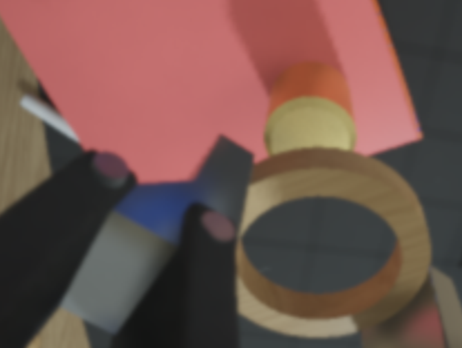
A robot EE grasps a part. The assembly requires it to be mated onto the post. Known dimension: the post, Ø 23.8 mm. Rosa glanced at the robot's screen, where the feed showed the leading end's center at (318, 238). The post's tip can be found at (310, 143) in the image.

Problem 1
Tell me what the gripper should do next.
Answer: It's lined up and straight, so push it straight on.

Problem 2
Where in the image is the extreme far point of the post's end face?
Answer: (310, 176)

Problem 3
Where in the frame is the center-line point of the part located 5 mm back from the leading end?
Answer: (318, 255)

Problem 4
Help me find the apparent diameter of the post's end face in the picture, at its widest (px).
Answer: 79

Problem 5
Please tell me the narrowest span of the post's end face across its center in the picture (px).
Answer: 68

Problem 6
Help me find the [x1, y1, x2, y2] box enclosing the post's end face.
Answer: [270, 107, 349, 176]

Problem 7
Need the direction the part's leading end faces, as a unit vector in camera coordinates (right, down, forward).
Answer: [0.00, -0.64, 0.77]

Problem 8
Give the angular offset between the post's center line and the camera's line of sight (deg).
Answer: 28.9

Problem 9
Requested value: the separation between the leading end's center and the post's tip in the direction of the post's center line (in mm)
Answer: 36

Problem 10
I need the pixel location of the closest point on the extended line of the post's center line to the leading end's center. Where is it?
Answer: (308, 234)

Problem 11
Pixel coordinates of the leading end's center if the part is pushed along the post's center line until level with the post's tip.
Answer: (317, 147)

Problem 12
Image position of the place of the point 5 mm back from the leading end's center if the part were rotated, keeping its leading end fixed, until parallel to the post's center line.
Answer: (318, 255)
